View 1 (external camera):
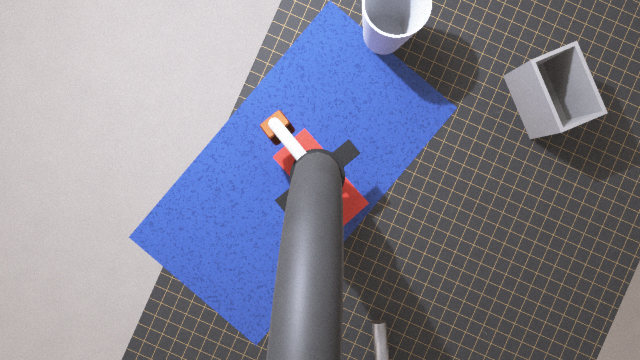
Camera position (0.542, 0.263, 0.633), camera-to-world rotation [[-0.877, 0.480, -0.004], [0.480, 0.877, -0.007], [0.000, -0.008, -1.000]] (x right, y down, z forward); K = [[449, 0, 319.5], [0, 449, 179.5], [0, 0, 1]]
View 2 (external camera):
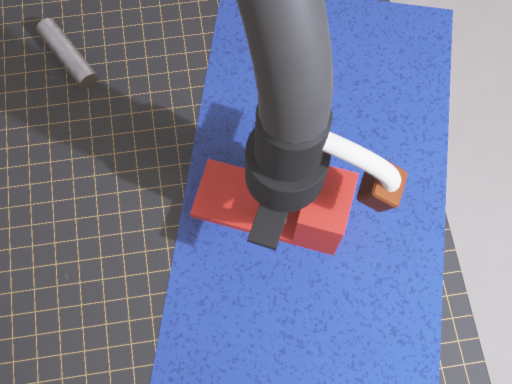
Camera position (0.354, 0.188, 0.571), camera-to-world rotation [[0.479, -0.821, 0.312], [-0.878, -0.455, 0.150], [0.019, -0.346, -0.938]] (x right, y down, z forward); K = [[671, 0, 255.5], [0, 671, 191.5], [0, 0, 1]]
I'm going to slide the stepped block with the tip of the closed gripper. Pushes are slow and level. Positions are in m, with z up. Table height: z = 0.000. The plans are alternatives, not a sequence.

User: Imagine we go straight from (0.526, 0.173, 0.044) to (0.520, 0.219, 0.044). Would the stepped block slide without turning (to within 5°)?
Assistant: No.

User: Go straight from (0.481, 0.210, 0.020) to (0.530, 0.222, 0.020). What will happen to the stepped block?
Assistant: It slides, and turns counterclockwise by about 5° (seen from above).

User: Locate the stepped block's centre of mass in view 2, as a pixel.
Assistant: (303, 207)
